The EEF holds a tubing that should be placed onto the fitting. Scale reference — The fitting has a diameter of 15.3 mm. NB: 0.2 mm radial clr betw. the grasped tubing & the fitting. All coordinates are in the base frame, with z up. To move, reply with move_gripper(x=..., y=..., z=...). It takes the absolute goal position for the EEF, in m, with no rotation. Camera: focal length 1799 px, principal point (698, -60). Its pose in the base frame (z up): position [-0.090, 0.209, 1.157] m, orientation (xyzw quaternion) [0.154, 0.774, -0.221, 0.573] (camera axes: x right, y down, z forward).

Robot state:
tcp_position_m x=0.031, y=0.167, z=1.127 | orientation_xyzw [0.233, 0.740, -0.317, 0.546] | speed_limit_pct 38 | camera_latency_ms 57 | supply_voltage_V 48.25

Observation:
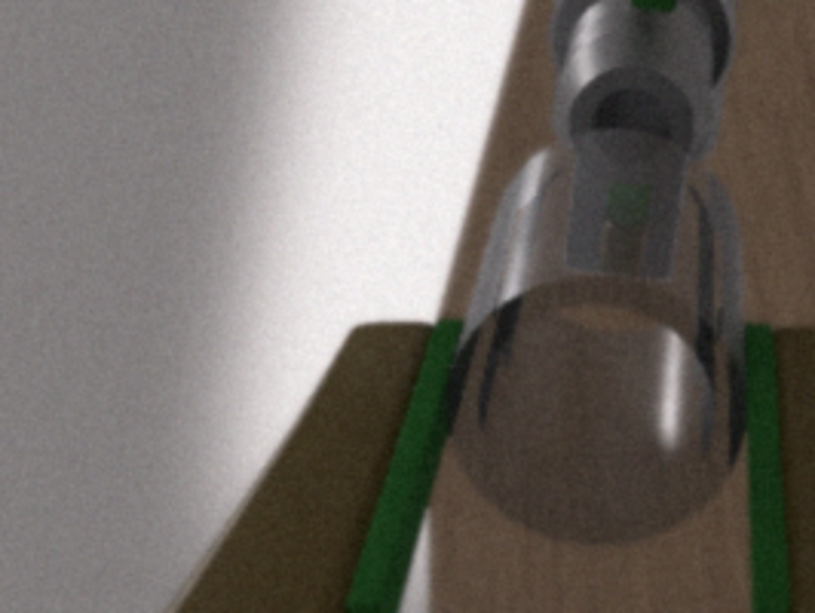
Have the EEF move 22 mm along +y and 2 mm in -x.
move_gripper(x=0.029, y=0.189, z=1.127)
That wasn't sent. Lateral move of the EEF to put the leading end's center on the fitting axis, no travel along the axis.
move_gripper(x=0.031, y=0.167, z=1.127)
